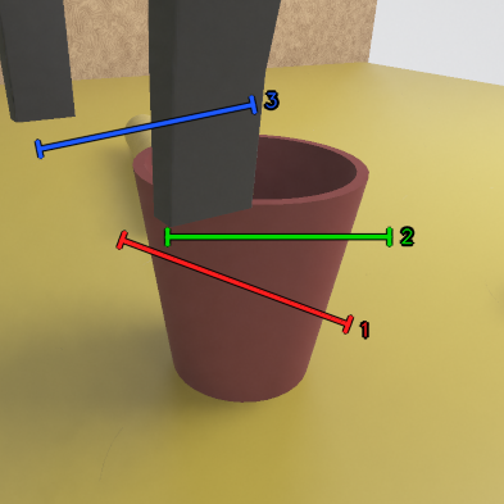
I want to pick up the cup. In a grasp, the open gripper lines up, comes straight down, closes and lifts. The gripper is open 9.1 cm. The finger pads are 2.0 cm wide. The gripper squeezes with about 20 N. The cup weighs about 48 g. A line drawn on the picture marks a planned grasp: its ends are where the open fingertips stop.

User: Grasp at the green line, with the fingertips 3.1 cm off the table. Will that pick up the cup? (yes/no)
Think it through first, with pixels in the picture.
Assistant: Open fingertips: (167, 237) and (389, 236)
Way in: clear.
The fingers overlap it by 4.2 cm from their tips.
They only catch its edge, so the first finger pushes it aside.
Answer: no
